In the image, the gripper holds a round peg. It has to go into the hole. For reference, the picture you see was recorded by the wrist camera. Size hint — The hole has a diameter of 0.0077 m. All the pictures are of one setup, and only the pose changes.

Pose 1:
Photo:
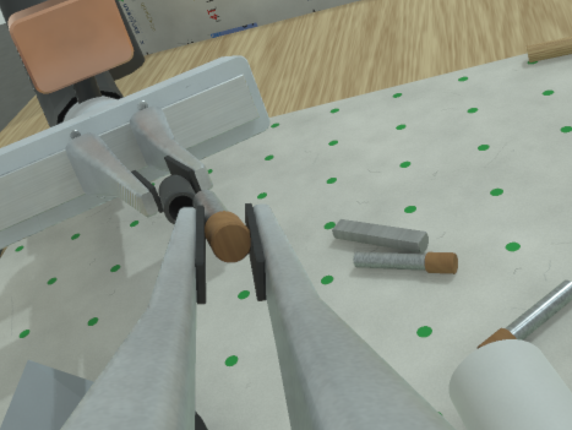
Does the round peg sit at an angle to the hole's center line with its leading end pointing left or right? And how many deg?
0 deg
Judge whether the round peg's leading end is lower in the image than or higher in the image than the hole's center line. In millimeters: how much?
2.4 mm higher
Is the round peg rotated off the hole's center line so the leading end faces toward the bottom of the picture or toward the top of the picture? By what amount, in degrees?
2 deg down
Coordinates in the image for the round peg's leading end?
(205, 201)
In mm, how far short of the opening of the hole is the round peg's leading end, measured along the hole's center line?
Unclear when looking along the axis: roughly 0 to 22 mm. A look from the side would settle it.

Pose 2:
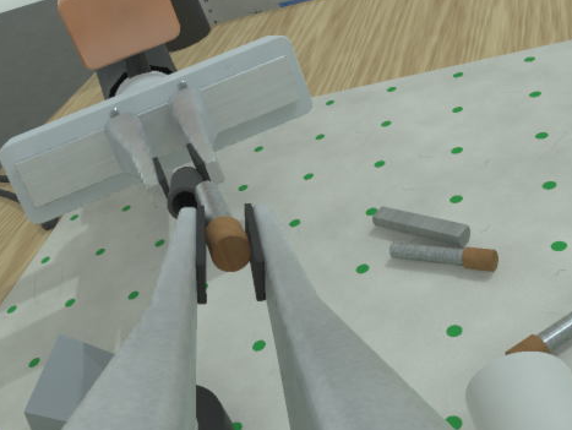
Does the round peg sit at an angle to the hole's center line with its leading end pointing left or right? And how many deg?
6 deg left
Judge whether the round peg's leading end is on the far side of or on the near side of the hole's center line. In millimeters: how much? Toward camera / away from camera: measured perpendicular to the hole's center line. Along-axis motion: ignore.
3.7 mm to the near side
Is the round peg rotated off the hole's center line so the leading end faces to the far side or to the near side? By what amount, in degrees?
1 deg to the near side
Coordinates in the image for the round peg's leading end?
(207, 192)
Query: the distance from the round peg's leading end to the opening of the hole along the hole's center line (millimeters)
0.5

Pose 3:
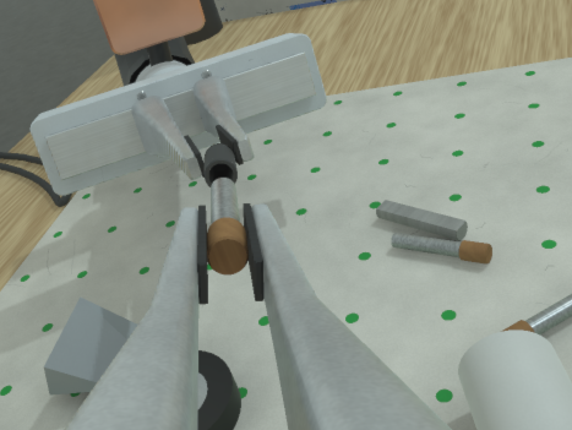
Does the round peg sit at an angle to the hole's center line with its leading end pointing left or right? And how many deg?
0 deg
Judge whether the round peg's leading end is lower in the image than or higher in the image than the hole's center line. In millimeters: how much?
1.7 mm higher
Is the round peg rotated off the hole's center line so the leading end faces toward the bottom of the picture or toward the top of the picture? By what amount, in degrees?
3 deg up
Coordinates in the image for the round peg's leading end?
(223, 189)
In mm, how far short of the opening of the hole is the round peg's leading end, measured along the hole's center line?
Unclear when looking along the axis: roughly 20 to 43 mm. A look from the side would settle it.

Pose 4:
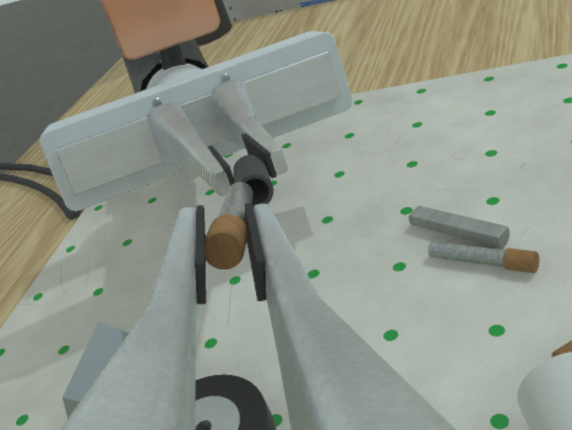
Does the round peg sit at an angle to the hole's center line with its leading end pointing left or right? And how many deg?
7 deg right
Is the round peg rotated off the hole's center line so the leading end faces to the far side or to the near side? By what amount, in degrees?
2 deg to the far side
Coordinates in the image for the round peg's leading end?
(240, 194)
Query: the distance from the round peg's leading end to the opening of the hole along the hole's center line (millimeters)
0.6

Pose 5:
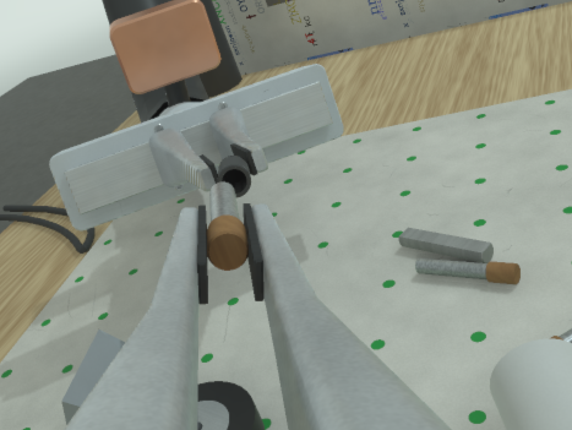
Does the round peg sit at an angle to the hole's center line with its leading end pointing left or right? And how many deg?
2 deg left
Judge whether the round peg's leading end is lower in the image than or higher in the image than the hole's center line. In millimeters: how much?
0.3 mm lower
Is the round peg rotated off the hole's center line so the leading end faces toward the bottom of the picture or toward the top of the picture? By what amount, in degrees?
6 deg up
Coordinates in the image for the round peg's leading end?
(222, 193)
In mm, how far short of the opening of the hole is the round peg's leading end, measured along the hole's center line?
Unclear when looking along the axis: roughly 17 to 40 mm. A look from the side would settle it.

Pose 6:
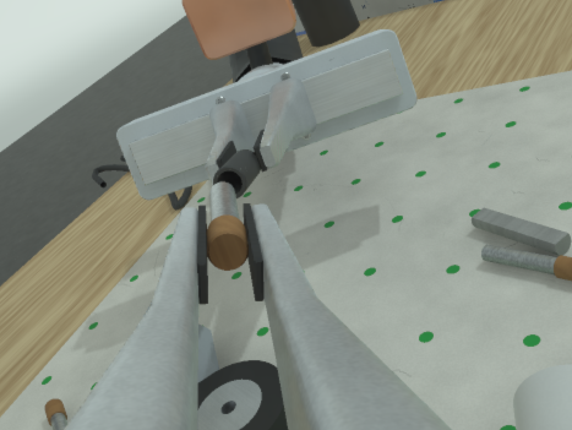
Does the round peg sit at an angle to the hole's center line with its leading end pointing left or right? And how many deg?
15 deg left
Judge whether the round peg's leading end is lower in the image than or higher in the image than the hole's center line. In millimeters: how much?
0.7 mm higher
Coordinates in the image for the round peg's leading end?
(222, 193)
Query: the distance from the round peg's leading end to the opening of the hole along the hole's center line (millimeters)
14.0

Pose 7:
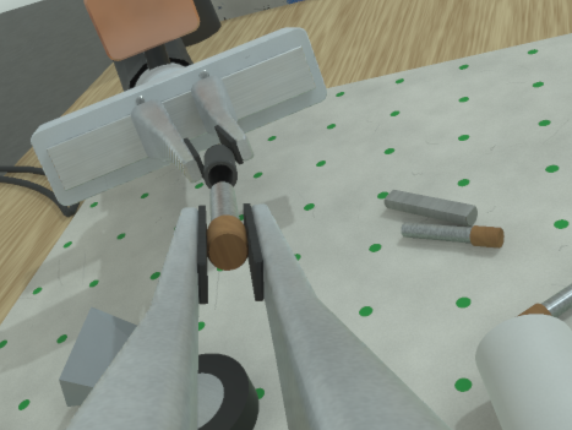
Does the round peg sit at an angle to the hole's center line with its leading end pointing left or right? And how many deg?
0 deg
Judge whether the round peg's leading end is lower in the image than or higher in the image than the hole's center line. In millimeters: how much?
0.0 mm
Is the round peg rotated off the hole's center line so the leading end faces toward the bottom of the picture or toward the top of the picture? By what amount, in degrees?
0 deg
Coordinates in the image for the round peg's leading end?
(222, 193)
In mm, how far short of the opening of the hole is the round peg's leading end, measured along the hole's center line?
Unclear when looking along the axis: roughly 17 to 40 mm. A look from the side would settle it.

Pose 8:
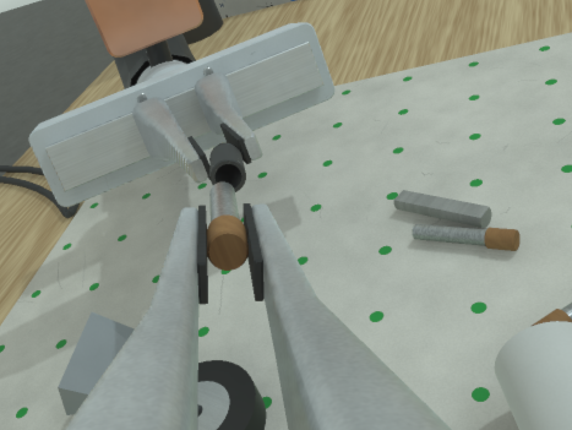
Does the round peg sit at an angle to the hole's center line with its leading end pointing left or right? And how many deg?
0 deg
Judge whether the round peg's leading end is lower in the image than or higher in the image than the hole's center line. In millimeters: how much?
2.8 mm lower
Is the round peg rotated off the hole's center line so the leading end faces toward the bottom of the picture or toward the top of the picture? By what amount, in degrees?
0 deg
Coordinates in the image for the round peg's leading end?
(222, 193)
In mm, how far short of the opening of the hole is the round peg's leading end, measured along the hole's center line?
Unclear when looking along the axis: roughly 6 to 27 mm. A look from the side would settle it.
